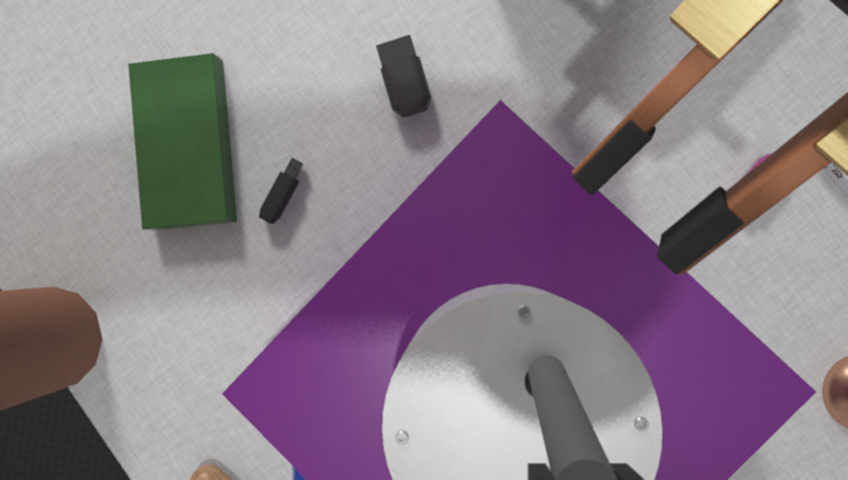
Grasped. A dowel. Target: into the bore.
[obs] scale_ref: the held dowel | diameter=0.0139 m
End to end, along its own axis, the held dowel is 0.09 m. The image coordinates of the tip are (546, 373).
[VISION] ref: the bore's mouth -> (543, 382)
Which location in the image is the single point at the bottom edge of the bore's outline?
(543, 401)
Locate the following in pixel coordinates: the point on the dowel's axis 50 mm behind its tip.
(563, 421)
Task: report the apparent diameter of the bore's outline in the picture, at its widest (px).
39 px
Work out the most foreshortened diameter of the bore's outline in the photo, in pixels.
38 px
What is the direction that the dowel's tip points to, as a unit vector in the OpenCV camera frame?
[0.13, -0.06, 0.99]
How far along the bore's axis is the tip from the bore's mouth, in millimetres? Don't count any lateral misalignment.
2.4 mm
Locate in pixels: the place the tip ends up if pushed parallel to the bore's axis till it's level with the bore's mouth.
(545, 371)
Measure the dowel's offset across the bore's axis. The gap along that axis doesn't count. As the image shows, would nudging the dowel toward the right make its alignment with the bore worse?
Yes
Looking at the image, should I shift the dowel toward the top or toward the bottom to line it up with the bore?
Shift it toward the bottom of the image.
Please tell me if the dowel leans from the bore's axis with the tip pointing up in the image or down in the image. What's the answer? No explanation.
Up
